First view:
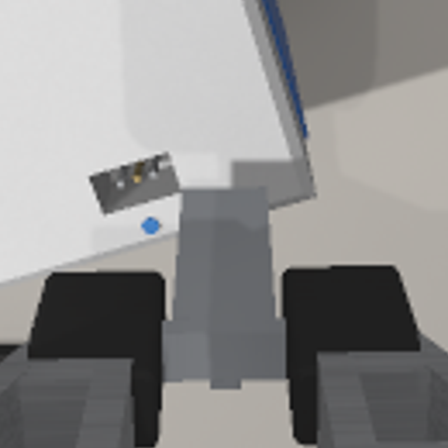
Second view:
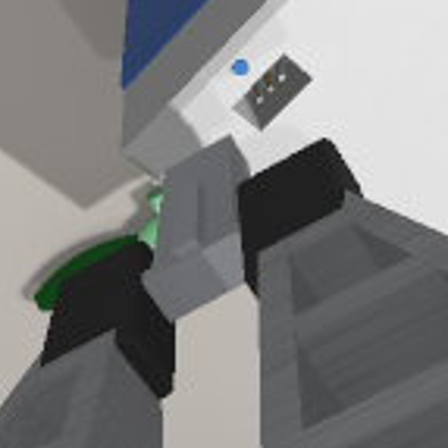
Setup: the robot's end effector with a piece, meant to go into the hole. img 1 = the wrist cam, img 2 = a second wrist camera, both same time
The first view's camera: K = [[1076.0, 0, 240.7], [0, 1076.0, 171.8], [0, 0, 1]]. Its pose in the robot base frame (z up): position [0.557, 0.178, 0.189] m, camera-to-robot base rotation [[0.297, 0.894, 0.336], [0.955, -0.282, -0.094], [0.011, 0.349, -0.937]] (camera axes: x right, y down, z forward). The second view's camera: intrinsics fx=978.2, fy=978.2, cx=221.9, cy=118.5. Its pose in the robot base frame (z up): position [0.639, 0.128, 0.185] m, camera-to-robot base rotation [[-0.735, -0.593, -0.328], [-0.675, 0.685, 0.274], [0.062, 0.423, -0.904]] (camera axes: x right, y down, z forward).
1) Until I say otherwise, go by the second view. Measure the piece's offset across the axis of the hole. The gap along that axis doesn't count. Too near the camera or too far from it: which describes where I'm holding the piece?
Too far from it.
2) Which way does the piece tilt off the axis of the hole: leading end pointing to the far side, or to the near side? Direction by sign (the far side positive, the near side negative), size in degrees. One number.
6
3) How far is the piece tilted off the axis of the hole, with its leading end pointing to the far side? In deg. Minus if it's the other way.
6
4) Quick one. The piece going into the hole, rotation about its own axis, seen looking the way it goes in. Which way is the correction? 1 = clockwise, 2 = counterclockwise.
2
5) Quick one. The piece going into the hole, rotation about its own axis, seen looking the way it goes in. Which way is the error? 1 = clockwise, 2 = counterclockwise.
1
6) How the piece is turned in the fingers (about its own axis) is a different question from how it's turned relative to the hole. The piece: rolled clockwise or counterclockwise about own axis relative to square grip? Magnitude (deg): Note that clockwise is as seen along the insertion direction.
0°
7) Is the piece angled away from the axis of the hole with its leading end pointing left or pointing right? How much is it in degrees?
Right, 2°
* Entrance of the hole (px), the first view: (135, 184)
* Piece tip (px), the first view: (224, 204)
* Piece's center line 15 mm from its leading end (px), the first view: (224, 280)
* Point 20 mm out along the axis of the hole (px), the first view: (118, 258)
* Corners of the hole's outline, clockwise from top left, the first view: (88, 176), (168, 152), (182, 192), (103, 215)
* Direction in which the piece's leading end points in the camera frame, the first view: [-0.01, -0.45, 0.89]
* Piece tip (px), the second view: (207, 166)
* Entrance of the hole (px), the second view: (272, 93)
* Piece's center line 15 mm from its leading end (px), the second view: (205, 221)
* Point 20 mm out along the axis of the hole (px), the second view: (292, 169)
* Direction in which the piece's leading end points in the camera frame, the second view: [0.00, -0.34, 0.94]
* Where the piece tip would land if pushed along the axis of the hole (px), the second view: (204, 136)
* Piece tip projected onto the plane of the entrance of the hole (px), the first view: (225, 178)
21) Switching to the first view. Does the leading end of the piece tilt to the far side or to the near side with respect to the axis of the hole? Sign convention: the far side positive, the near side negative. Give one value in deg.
-6
